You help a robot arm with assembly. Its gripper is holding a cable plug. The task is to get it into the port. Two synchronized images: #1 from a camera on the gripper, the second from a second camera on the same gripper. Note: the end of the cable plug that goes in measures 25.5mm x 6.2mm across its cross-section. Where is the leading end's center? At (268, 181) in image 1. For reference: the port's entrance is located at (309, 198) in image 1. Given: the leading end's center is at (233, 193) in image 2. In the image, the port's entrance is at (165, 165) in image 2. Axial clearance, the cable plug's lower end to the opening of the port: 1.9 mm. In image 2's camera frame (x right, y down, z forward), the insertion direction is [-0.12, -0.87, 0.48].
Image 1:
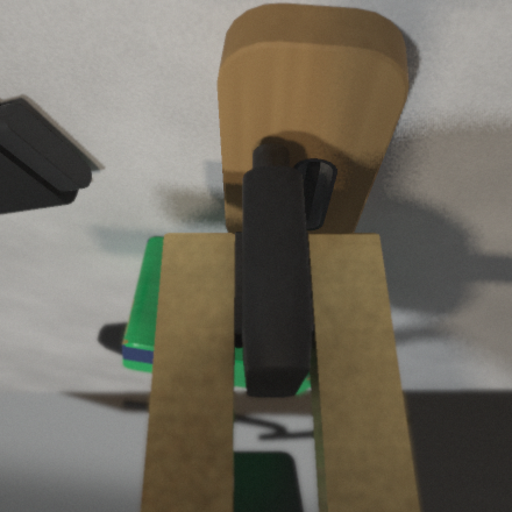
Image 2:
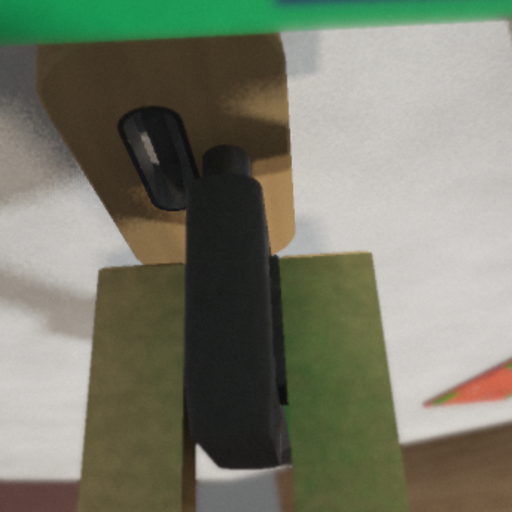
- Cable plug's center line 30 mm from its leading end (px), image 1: (273, 346)
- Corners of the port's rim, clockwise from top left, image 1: (298, 160), (335, 163), (318, 230), (288, 227)
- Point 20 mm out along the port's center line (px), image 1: (304, 293)
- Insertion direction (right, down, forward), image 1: [0.11, -0.84, 0.54]
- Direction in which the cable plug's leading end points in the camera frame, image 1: [0.00, -0.86, 0.51]
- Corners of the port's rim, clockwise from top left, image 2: (118, 116), (171, 106), (202, 203), (161, 210)
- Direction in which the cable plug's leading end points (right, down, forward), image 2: [0.00, -0.86, 0.51]
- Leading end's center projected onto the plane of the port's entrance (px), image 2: (231, 182)
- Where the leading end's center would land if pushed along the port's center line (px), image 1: (269, 173)
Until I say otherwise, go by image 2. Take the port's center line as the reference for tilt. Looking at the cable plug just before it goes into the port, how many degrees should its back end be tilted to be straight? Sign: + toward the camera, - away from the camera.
-2°
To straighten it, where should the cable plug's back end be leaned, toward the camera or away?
It should be leaned away from the camera.
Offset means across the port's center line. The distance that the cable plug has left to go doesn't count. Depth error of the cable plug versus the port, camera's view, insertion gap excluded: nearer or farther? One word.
farther
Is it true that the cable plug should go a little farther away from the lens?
No
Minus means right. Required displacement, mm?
9.0 mm
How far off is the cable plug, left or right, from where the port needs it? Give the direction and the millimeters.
9.0 mm right
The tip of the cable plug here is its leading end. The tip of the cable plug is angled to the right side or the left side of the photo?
It is angled to the right side.
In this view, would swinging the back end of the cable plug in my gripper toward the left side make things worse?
Yes
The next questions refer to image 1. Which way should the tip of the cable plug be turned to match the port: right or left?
Right
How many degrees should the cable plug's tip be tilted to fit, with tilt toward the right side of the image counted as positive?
6°
